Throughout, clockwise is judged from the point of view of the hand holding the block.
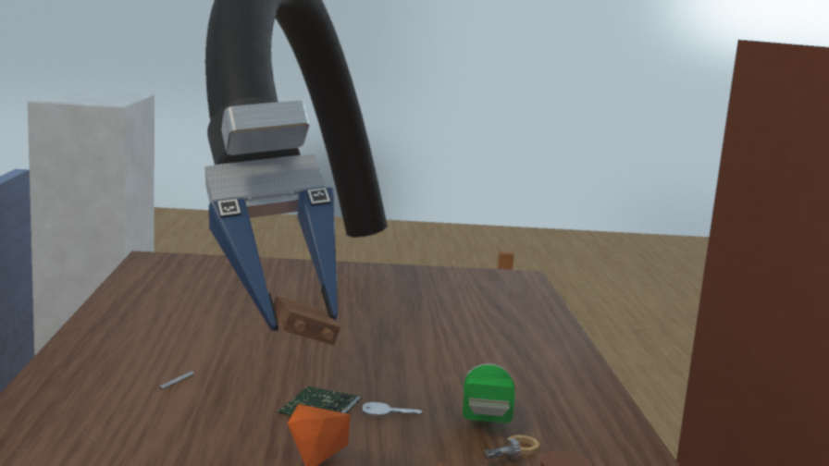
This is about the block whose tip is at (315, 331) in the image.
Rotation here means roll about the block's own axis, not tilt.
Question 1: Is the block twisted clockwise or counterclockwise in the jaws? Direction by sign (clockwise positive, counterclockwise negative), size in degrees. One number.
-26
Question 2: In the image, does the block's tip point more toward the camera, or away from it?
toward
